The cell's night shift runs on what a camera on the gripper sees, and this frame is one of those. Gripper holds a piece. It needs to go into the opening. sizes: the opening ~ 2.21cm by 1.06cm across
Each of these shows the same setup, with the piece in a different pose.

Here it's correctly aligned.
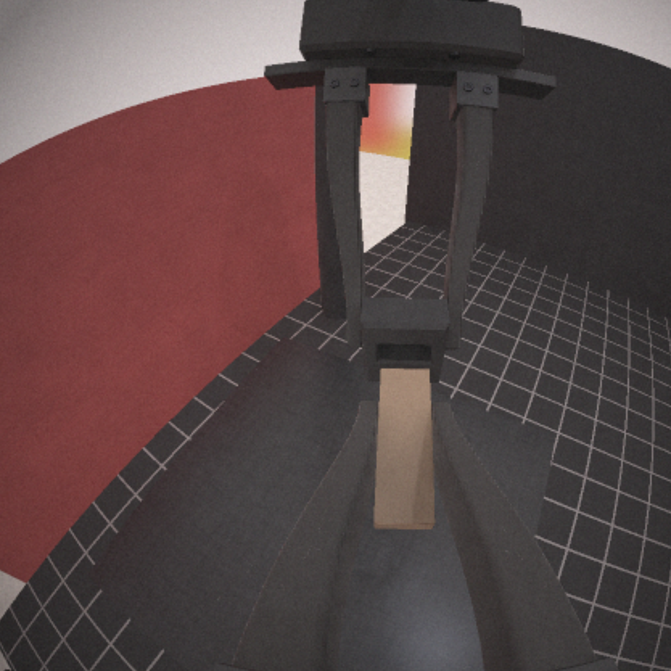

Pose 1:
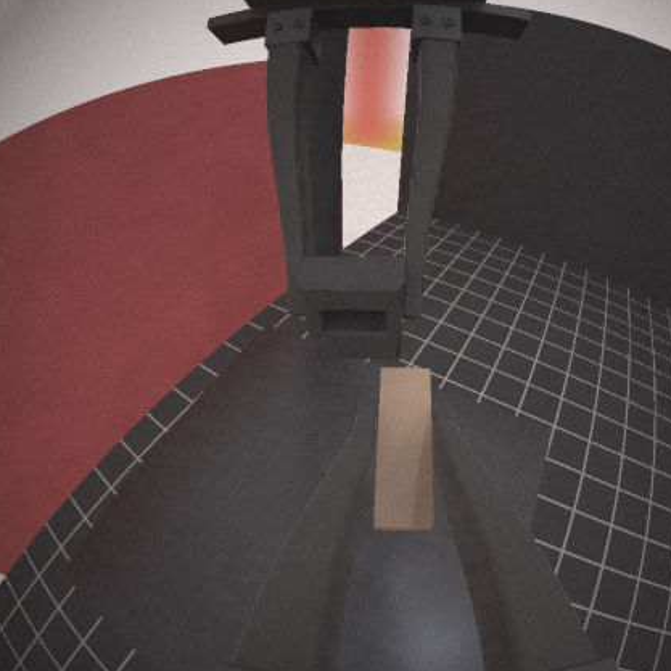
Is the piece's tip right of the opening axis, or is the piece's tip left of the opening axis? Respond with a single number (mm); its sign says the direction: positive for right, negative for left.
20
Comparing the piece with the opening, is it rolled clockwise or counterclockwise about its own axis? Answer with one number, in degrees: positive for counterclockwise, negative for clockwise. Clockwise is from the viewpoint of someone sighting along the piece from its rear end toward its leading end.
0
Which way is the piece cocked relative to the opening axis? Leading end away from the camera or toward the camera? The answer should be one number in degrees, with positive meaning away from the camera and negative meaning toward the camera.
-3
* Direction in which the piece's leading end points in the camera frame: [0.02, -0.82, 0.57]
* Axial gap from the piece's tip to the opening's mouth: 2 mm

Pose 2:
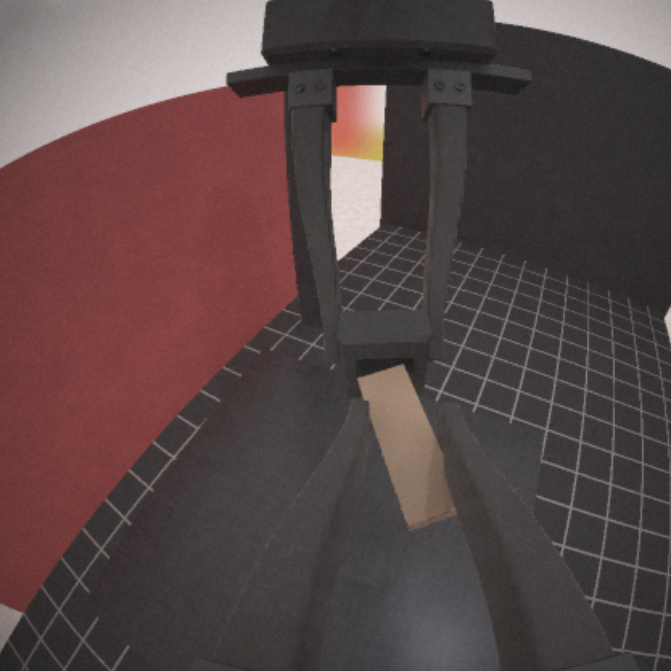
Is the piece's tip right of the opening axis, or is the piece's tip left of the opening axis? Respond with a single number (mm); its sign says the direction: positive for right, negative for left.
-2
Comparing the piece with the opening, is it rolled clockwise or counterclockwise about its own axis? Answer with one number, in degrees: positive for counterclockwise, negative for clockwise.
6
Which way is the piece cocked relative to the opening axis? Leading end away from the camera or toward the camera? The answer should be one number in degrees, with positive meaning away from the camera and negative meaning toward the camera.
1
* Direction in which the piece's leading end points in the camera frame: [-0.31, -0.73, 0.61]
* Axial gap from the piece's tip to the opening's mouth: 3 mm

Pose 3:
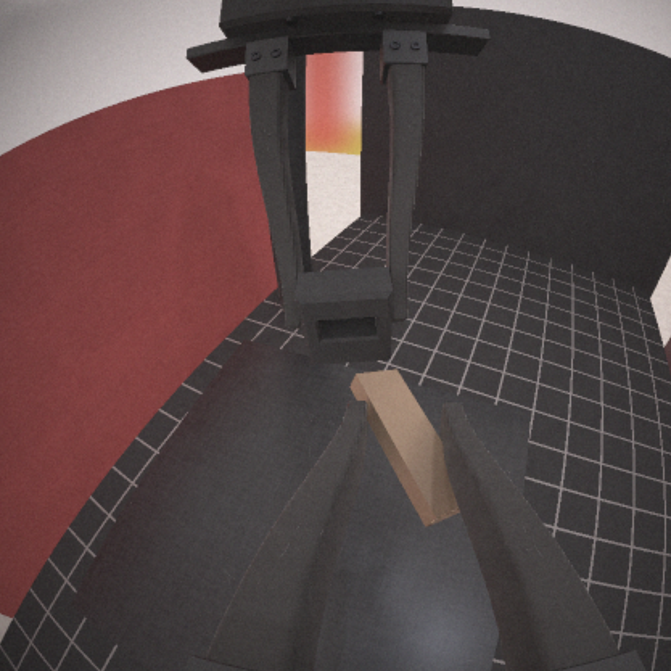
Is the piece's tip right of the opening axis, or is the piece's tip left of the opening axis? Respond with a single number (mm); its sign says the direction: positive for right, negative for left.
9
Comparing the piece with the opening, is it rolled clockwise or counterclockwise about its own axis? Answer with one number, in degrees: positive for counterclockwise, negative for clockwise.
-24
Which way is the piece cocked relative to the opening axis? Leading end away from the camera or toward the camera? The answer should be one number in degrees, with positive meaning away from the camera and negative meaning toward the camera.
-1
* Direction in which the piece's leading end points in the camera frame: [-0.45, -0.72, 0.52]
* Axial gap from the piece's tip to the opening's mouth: 12 mm

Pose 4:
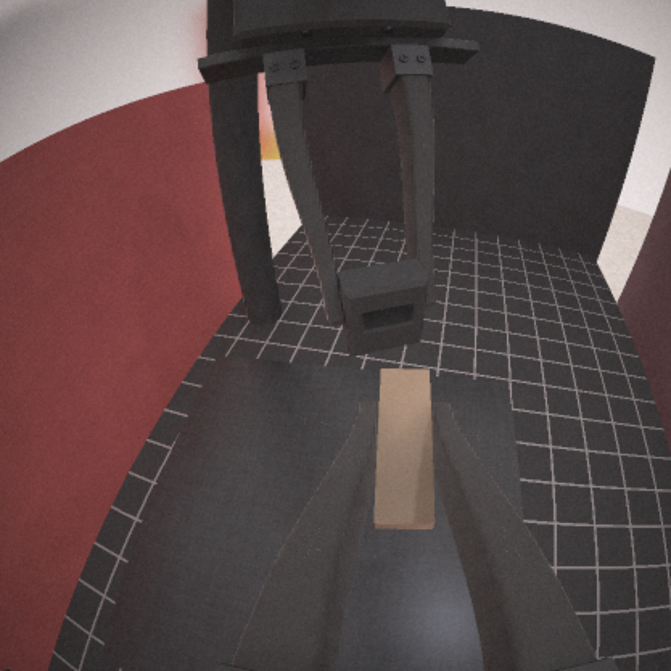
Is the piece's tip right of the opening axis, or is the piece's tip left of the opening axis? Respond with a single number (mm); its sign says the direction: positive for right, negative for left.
-3
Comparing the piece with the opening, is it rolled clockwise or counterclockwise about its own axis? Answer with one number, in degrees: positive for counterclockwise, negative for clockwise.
1
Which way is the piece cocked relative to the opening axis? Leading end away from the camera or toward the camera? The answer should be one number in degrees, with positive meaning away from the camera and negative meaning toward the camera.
6
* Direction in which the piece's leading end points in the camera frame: [0.02, -0.78, 0.62]
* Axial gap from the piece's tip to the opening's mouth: 24 mm

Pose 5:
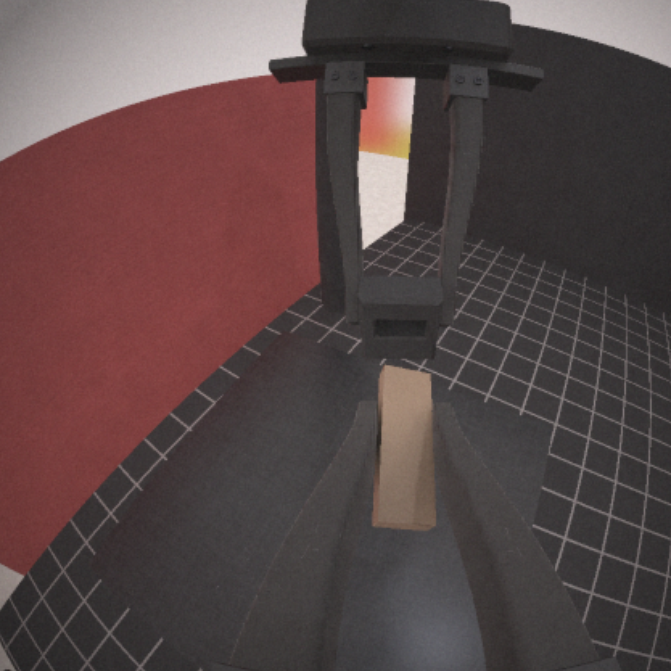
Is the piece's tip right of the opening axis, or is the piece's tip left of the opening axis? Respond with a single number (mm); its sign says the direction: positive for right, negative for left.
2
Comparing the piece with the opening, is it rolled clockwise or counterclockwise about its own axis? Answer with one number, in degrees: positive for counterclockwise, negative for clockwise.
-15
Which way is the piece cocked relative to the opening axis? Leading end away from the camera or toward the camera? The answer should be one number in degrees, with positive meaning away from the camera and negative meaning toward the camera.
0
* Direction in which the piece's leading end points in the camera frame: [0.02, -0.78, 0.62]
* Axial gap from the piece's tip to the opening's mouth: 23 mm

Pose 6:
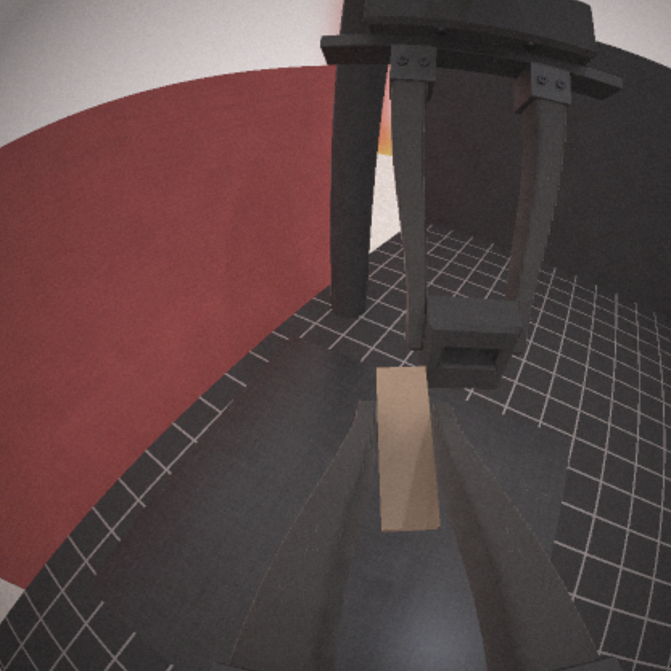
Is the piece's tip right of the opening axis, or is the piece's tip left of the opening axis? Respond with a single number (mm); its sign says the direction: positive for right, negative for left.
-28
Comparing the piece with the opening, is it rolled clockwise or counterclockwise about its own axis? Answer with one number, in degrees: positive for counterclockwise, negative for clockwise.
1
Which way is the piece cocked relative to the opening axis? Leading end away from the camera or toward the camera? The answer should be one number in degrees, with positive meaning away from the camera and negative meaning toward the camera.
-7
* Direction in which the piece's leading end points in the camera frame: [-0.05, -0.85, 0.53]
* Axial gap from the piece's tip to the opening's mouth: 1 mm
